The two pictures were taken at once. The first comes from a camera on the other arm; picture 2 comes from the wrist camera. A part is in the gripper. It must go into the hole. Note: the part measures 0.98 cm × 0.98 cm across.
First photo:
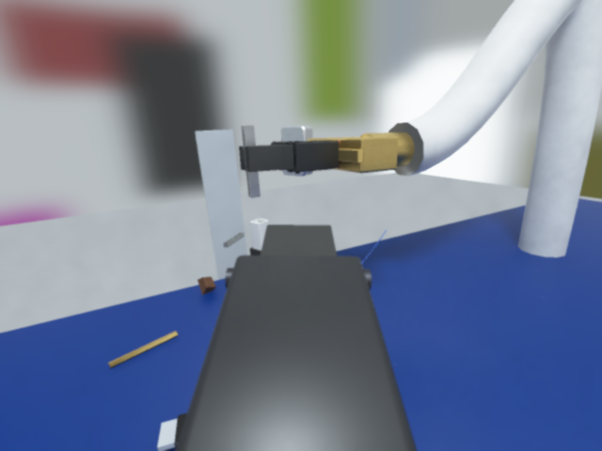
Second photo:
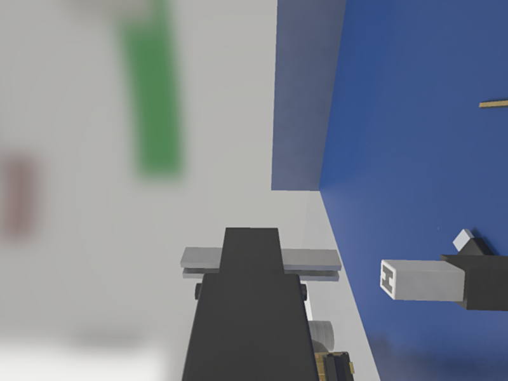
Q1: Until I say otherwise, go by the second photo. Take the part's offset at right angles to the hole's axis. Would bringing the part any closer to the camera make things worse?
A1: Yes
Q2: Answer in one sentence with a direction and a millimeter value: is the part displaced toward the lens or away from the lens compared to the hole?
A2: It is displaced 5.8 mm toward the lens.
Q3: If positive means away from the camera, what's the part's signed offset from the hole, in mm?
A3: -5.8 mm
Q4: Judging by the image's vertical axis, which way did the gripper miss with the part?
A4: Up
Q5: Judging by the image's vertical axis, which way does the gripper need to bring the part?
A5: Down
